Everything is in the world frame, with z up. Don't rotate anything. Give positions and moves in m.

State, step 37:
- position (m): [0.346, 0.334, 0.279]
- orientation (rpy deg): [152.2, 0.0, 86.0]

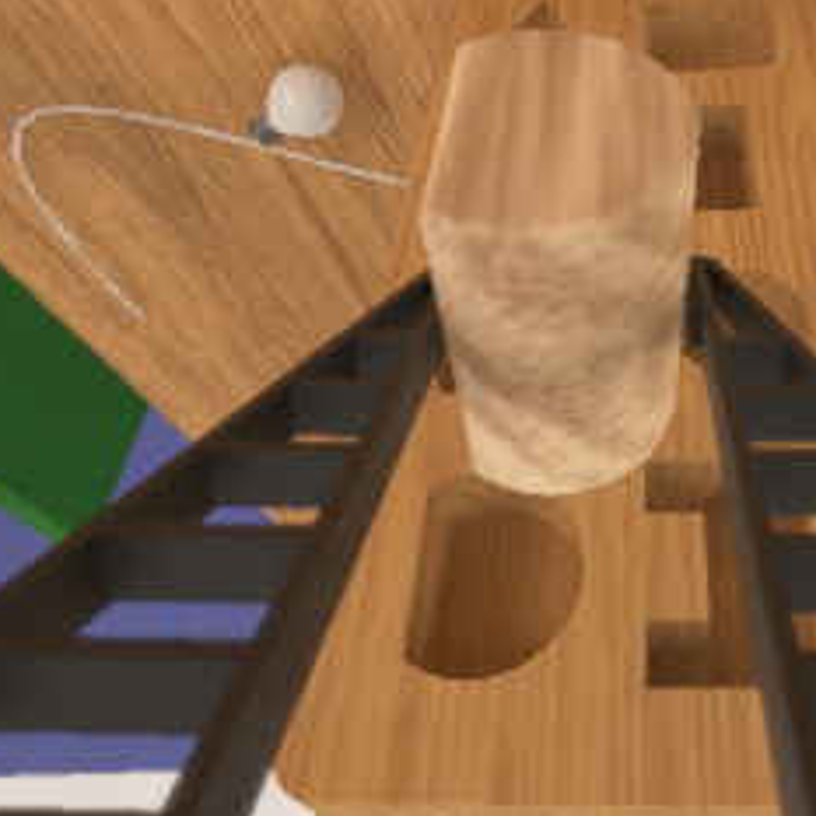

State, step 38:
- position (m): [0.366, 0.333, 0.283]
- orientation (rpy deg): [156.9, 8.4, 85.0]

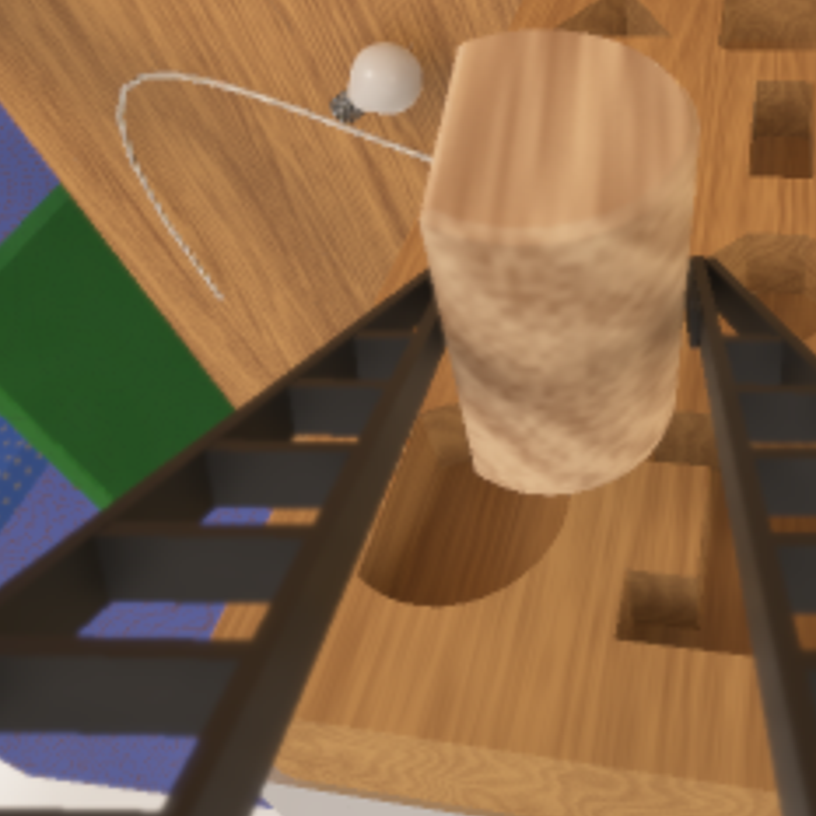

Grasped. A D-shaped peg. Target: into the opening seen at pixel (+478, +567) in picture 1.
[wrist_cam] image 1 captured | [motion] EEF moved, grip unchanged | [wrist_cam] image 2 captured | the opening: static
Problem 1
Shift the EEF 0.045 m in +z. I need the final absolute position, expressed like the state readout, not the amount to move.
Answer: [0.366, 0.333, 0.328]
